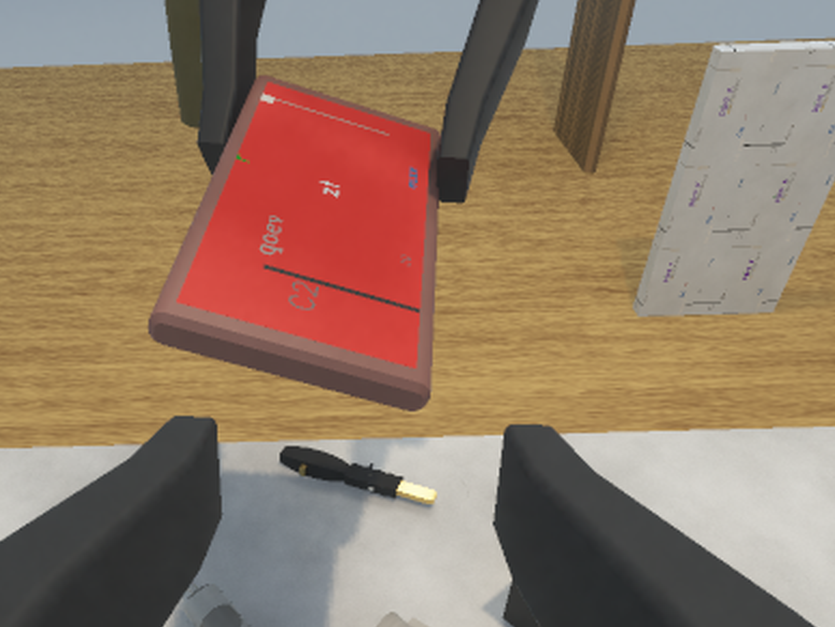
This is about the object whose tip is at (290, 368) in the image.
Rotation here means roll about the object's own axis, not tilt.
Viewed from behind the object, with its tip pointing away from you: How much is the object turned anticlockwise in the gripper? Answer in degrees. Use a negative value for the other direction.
17

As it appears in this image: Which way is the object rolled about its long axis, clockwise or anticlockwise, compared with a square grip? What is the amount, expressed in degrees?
17° clockwise
